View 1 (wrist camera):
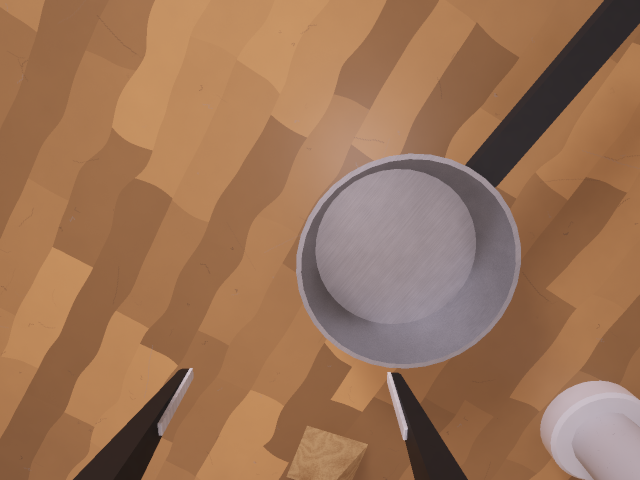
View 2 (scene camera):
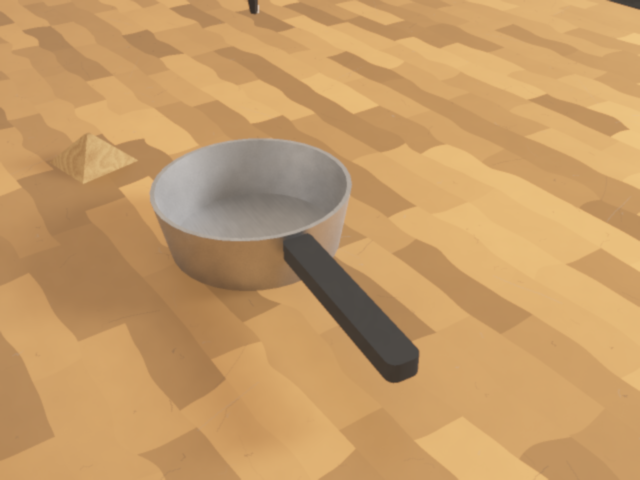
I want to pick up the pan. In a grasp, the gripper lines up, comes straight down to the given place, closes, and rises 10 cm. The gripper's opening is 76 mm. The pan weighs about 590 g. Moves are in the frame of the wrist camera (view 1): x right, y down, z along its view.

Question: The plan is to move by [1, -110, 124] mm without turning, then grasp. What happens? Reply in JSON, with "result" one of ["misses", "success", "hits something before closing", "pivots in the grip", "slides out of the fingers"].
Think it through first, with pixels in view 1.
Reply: Open fingertips: [250, 158] and [358, 160]
Their height above the table: 26 mm
Way in: a finger hits the pan at [364, 164].
Answer: {"result": "hits something before closing"}
